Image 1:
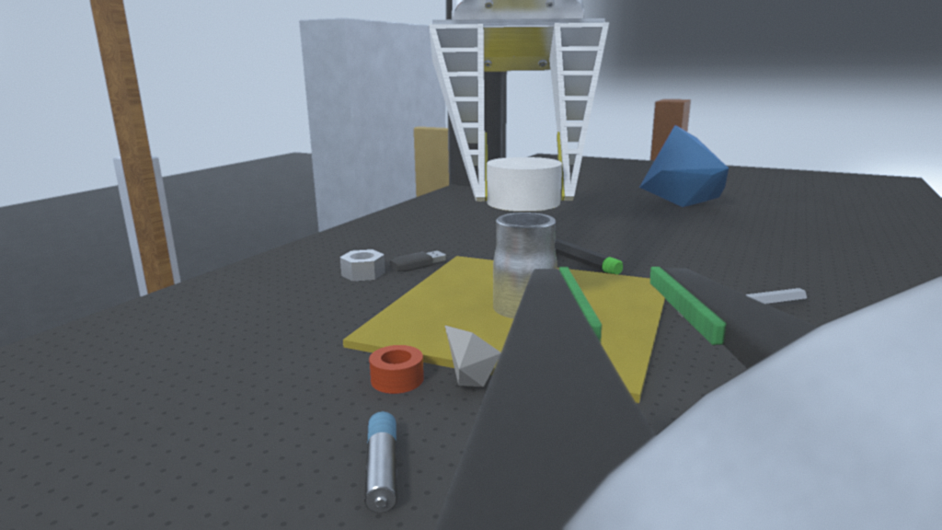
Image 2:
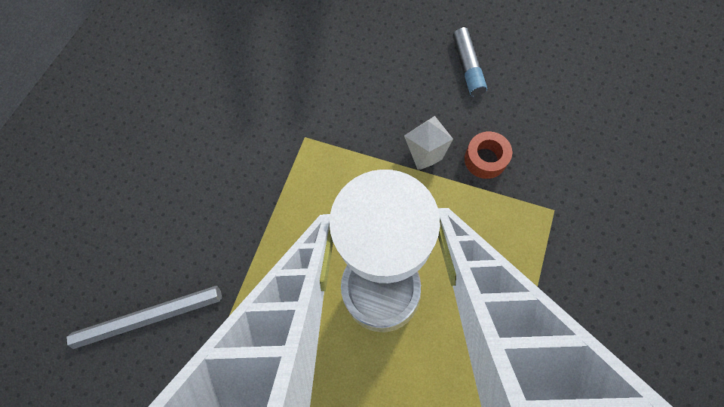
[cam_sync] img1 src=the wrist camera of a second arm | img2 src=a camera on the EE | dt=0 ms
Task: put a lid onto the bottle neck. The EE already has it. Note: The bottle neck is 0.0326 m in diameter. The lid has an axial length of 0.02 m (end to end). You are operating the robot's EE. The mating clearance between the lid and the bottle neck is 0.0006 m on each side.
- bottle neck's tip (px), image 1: (525, 219)
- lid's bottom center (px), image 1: (523, 202)
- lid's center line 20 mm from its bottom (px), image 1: (524, 163)
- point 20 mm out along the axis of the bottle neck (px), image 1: (526, 183)
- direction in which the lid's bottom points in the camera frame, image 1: [0.01, 0.95, 0.32]
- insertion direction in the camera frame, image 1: [0.01, 0.95, 0.32]
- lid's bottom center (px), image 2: (384, 234)
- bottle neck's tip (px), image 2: (380, 285)
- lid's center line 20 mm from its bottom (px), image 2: (384, 221)
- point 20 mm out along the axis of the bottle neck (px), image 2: (379, 279)
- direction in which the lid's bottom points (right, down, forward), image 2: [0.07, 0.30, 0.95]
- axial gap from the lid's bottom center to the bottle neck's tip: 13.4 mm
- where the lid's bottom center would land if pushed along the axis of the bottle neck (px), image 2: (385, 241)
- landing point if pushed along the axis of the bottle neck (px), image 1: (523, 228)
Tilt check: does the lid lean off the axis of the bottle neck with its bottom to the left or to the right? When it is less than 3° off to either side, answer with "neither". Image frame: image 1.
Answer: neither
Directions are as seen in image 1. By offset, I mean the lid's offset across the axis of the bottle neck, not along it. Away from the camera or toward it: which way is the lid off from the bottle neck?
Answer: toward
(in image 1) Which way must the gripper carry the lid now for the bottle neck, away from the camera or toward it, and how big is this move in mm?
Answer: Away from the camera, 18.2 mm.
